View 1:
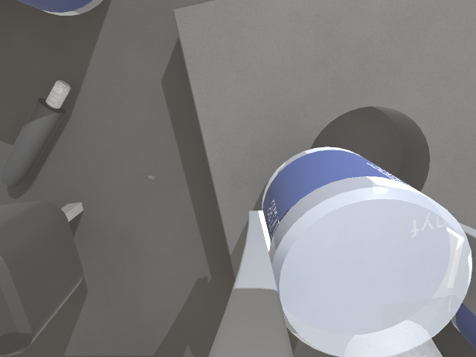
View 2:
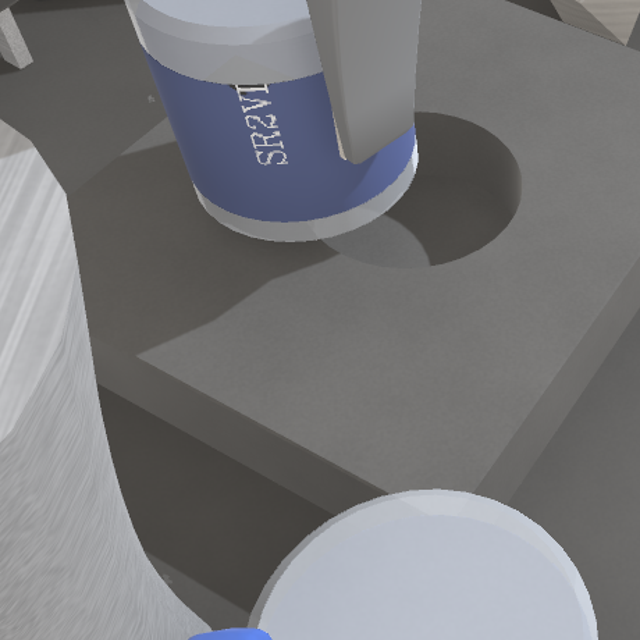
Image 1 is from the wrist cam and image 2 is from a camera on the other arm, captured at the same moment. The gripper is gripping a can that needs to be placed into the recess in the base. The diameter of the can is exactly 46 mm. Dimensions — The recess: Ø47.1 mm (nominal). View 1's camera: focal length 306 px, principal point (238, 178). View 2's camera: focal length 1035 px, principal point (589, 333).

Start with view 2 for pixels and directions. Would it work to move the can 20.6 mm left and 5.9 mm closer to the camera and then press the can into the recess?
Not yet. That move goes the wrong way. Move the can 20.6 mm right and 5.9 mm closer to the camera. Then guide it straight in.
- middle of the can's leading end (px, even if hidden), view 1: (321, 205)
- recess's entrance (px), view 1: (366, 169)
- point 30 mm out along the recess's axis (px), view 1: (409, 196)
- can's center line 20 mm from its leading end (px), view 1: (336, 228)
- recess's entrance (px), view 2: (412, 185)
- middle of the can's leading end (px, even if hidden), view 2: (309, 169)
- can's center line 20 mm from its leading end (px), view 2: (289, 92)
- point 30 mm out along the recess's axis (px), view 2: (398, 71)
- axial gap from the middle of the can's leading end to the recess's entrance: 2.9 mm
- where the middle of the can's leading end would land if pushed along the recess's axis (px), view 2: (311, 179)
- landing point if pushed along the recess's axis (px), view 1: (319, 202)

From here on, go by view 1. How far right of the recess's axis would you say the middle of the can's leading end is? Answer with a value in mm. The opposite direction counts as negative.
-16.8
